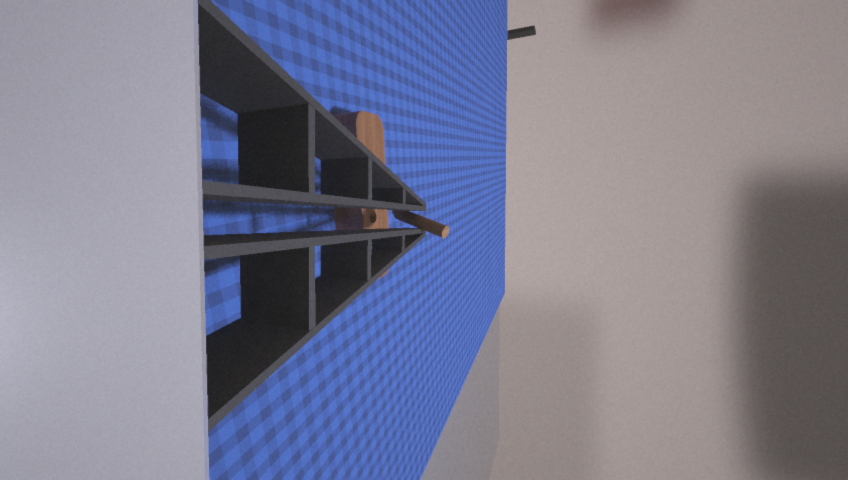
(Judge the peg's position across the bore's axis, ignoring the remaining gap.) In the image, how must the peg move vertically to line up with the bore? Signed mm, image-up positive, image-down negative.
-2.8 mm
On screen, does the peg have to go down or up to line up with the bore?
Down
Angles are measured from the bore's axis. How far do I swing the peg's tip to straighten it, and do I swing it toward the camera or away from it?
11°, toward the camera
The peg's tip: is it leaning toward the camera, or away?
away
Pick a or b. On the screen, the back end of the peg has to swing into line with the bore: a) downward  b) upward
b
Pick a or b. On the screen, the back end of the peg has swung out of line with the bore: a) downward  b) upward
a
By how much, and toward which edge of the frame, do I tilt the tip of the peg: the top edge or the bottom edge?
17° toward the bottom edge
